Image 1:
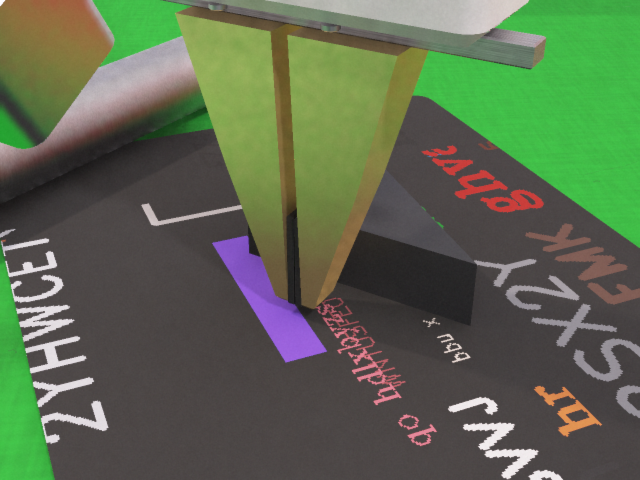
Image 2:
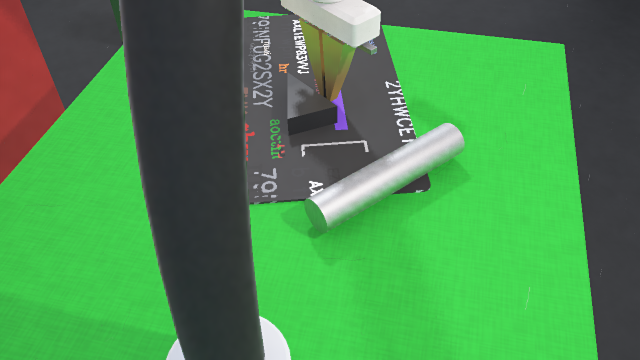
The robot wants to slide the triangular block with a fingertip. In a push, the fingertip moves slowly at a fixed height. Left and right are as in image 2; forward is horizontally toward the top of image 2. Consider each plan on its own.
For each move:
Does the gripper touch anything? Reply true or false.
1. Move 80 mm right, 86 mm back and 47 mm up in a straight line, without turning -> false
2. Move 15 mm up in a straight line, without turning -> false
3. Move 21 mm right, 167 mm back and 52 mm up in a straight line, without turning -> true
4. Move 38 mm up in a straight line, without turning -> false
